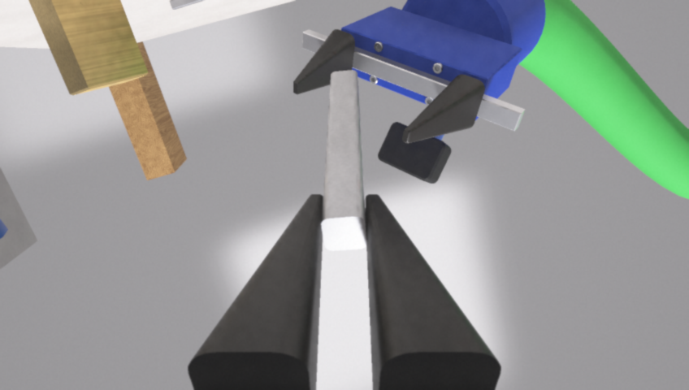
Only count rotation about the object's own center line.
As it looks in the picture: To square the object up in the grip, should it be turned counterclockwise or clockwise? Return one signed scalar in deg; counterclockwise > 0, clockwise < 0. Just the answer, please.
-6
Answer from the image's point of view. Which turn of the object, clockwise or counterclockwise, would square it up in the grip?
Clockwise
